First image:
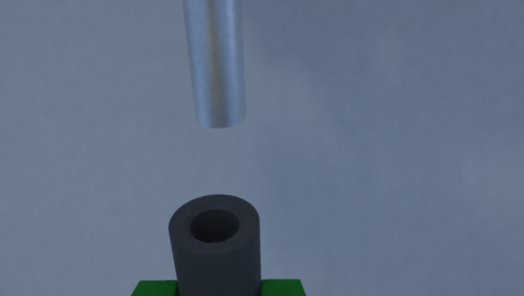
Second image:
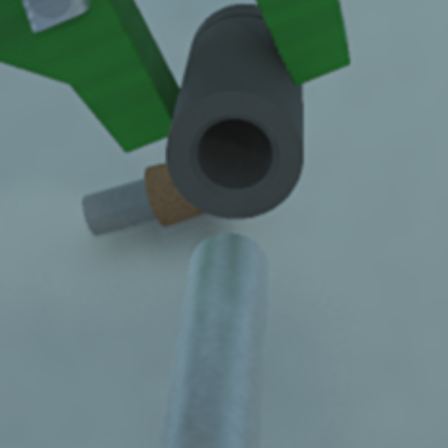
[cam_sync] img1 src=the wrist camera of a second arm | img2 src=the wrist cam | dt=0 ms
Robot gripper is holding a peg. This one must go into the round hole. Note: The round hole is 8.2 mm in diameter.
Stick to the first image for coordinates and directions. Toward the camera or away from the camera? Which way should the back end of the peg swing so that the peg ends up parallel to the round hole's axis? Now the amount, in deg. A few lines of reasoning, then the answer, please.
Leading end at (220, 116)
10 mm back along its center line: (215, 52)
If it were straight, that would be at (215, 52)
The difference has a component of 0.0 px away from the camera
At about 2.27 px/mm, that's 0.0 / 2.27 = 0.0 mm
Its back end leans asin(0.0 / 10) = 0° that way
=> 0°
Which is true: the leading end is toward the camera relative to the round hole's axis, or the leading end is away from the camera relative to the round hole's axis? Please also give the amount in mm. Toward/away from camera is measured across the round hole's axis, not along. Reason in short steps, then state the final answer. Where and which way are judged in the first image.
The first image: leading end at (220, 116), round hole at (214, 221)
The second image: leading end at (229, 268), round hole at (234, 156)
Let g be the gap along the axis, d the offset away from the first image's camera, and s the offset to the right in the first image
s ≈ 2.4 mm
In the first image it looks 15.7 mm out along the axis: 0.76 g + 0.65 d - 0.01 s = 15.7
In the second image it looks 0.8 mm across the axis (right is positive): 0.62 d - 0.79 s = 0.8
Solving: g = 17.0 mm, d = 4.3 mm
=> away, 4.3 mm
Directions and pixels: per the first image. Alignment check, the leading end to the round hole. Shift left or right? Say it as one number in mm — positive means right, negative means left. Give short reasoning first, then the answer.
Leading end at (220, 116), round hole at (214, 221)
Gap along the axis ≈ 17.0 mm
Pushed straight in, it lands at (227, 204)
Its miss has a component of 14.5 px right
Scale that way ≈ 5.97 px/mm
Offset = 14.5 / 5.97 = 2.4 mm
=> -2.4
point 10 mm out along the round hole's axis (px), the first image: (209, 171)
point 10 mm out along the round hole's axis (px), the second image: (230, 193)
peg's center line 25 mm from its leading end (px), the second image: (214, 408)
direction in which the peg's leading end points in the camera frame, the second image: [-0.04, -0.43, 0.90]
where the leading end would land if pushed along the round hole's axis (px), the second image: (236, 198)
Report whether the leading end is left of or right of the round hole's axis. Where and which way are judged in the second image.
right
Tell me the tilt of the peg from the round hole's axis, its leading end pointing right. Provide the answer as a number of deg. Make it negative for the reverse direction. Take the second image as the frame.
0
